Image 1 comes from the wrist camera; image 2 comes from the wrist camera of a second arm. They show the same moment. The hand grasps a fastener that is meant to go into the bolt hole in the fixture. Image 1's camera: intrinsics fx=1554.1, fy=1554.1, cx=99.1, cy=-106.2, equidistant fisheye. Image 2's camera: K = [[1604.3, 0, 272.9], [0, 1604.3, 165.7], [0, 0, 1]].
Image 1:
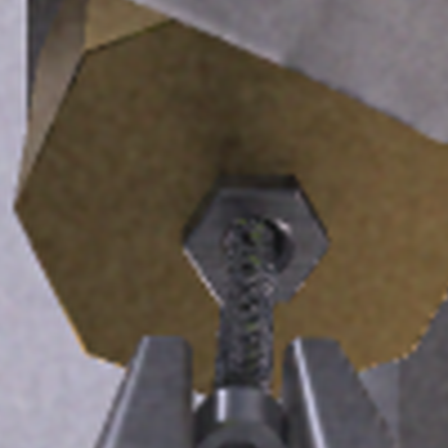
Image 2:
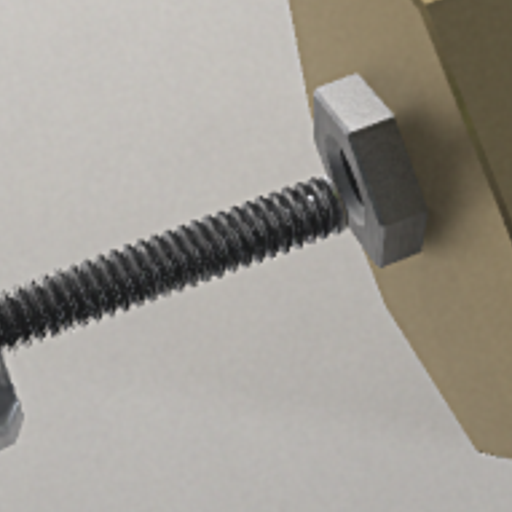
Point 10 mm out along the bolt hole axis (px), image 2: (246,217)
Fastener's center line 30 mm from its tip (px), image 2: (28,313)
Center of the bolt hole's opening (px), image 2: (344,180)
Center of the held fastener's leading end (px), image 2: (335,202)
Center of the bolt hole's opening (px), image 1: (256,248)
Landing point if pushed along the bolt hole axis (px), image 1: (250,232)
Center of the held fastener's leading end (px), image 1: (251,240)

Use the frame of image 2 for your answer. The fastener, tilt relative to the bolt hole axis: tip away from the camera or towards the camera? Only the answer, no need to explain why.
Away

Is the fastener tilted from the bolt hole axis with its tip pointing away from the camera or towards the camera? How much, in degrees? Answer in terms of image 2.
Away, 5°

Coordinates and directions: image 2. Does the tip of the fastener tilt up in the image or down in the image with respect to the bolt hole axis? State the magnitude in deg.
Down, 1°
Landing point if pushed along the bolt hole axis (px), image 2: (354,195)
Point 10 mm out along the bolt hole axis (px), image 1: (261,290)
